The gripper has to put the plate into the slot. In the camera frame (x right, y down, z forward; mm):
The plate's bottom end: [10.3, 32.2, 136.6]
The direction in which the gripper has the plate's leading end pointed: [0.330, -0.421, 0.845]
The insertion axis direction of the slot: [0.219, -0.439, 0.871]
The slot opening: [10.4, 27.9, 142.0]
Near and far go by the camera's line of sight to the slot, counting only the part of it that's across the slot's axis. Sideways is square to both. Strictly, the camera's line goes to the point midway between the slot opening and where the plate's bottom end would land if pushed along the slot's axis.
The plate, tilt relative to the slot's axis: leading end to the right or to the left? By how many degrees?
Right, 7 deg
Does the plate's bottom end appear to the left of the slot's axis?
No
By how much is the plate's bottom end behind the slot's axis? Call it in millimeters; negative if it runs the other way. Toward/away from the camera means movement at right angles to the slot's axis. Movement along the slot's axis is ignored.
1
